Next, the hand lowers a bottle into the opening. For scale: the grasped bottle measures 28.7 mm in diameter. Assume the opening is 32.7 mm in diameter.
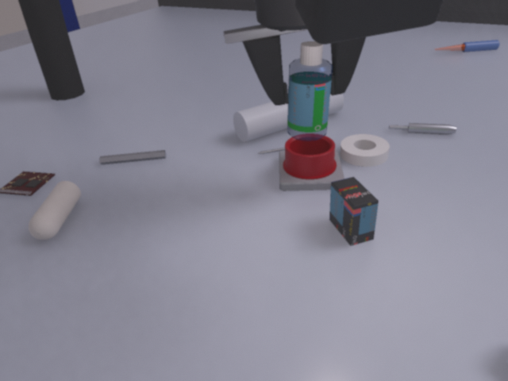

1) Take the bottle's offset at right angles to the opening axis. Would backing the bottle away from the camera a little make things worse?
No
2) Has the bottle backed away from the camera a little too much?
No
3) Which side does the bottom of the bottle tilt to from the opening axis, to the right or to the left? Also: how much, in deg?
2° left
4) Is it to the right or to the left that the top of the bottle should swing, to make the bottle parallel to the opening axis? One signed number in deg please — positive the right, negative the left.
-2
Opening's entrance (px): [309, 144]
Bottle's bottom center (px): [306, 133]
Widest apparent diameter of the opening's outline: 41 px
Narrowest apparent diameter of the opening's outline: 19 px
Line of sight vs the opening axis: 62°
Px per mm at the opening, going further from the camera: 0.6
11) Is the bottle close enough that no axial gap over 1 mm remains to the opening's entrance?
No
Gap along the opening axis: 2.1 cm
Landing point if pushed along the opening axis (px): [306, 158]
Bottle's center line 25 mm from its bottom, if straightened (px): [307, 101]
